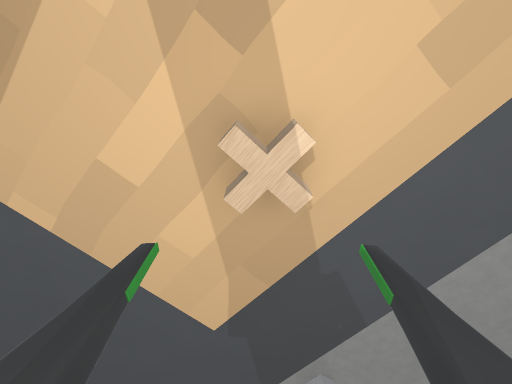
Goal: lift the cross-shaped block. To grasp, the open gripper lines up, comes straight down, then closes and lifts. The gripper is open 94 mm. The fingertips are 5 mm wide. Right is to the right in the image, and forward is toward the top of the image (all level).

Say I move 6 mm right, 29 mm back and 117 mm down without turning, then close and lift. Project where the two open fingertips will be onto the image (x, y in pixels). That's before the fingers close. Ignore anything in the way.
(215, 195) and (315, 196)

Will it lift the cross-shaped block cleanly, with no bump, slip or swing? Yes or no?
No

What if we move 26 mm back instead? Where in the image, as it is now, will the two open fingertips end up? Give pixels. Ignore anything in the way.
(166, 287) and (351, 289)

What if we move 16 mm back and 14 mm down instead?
(172, 254) and (345, 256)

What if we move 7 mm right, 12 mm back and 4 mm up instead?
(174, 272) and (374, 274)

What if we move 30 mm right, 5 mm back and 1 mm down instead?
(223, 254) and (419, 256)
